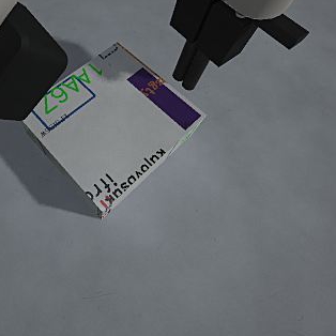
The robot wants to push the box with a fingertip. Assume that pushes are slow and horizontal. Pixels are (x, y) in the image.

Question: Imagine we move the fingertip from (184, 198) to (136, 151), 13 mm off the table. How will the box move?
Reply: It slides along with almost no turn.
